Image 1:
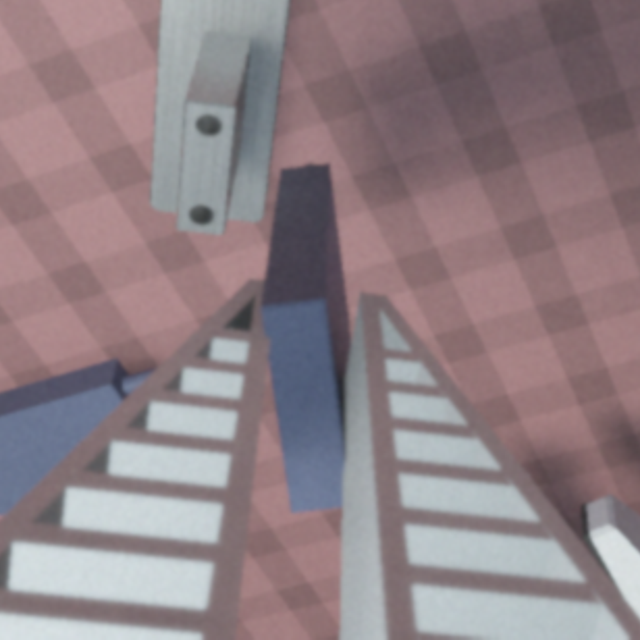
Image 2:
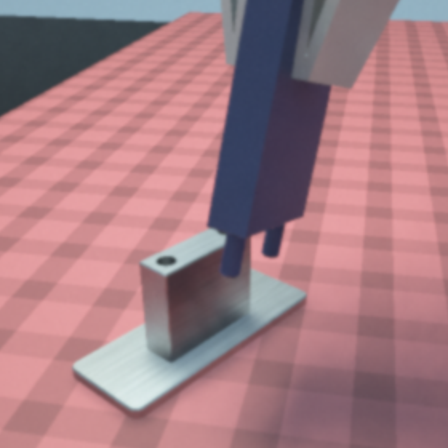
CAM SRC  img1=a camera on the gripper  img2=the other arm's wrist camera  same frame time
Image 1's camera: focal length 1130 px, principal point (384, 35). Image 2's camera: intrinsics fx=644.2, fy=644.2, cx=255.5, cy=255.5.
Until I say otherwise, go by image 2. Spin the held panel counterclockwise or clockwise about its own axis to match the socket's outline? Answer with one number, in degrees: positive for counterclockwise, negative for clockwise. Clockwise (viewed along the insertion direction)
-14.2
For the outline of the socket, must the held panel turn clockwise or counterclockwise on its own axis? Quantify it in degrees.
clockwise, 14.2°
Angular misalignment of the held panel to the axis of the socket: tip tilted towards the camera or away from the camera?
towards
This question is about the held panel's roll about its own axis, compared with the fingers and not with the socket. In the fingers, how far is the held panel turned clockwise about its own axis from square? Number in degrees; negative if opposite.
-14.9
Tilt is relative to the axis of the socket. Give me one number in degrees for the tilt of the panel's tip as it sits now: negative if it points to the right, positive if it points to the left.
+11.0°
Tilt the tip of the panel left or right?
Right
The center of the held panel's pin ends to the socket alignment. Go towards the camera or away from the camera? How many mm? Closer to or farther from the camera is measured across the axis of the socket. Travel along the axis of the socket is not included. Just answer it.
away, 20.7 mm
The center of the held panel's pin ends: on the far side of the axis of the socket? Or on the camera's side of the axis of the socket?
camera's side
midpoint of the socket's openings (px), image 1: (205, 171)
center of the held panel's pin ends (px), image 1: (317, 225)
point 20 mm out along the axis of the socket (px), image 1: (189, 236)
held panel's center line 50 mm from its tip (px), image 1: (310, 355)
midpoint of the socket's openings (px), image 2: (197, 245)
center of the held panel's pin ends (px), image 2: (250, 265)
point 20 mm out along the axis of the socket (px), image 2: (195, 175)
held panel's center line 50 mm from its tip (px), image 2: (294, 47)
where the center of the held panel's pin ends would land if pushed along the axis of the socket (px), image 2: (250, 284)
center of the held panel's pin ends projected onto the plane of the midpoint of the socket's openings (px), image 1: (319, 208)
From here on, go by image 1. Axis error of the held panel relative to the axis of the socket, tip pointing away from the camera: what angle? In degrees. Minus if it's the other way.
15.9
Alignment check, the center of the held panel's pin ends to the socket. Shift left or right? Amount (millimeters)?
left, 24.0 mm
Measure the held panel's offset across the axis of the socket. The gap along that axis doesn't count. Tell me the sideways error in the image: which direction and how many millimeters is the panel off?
Right, 24.0 mm
